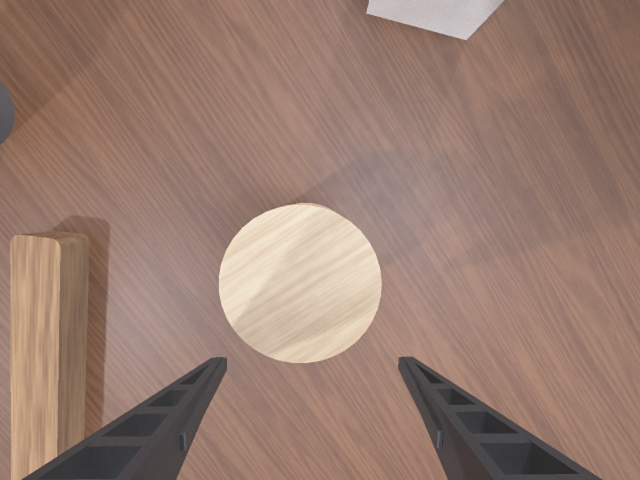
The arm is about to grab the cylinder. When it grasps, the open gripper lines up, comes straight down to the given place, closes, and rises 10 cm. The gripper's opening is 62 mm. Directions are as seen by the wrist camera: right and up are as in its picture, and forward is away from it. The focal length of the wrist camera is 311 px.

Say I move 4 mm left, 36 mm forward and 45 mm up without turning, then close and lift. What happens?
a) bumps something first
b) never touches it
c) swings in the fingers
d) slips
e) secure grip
e

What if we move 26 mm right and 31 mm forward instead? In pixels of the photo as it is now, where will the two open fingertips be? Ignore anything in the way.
(304, 336) and (438, 336)

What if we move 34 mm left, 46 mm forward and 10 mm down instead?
(187, 347) and (309, 347)

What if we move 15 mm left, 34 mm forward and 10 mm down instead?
(216, 355) and (348, 355)

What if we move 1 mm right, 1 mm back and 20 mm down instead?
(227, 420) and (400, 419)

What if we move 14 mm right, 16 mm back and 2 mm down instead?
(258, 389) and (457, 388)

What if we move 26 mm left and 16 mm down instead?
(155, 407) and (327, 406)

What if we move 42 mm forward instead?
(252, 330) and (377, 329)

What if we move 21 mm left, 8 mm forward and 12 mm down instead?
(180, 386) and (339, 385)
